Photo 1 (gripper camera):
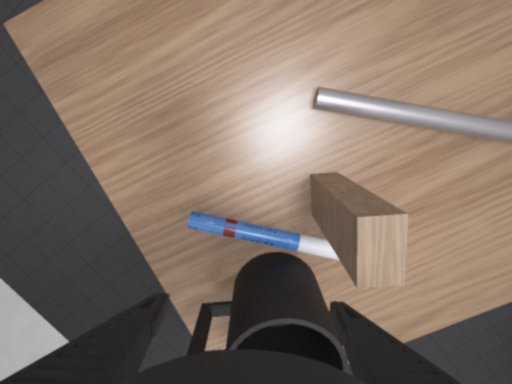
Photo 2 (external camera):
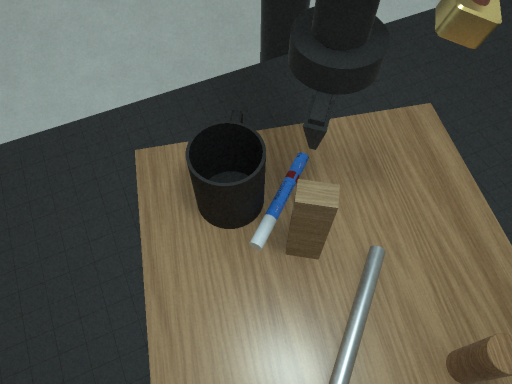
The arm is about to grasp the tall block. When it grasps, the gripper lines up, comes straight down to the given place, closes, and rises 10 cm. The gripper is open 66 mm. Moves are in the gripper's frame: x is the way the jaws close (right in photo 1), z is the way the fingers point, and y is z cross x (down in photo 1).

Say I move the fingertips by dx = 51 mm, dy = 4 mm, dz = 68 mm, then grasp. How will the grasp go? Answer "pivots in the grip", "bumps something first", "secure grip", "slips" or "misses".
secure grip

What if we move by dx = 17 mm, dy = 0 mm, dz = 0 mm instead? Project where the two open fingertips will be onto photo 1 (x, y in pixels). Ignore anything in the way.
(211, 301) and (370, 309)

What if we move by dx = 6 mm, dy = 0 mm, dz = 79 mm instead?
(211, 231) and (309, 236)

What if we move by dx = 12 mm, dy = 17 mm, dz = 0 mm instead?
(199, 337) and (353, 344)

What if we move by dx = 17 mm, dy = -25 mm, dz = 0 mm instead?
(212, 245) and (379, 254)

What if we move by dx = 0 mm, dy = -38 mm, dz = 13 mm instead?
(177, 203) and (332, 211)

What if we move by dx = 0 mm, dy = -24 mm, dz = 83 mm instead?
(204, 195) and (302, 200)

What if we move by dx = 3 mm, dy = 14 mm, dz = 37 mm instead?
(195, 283) and (315, 289)
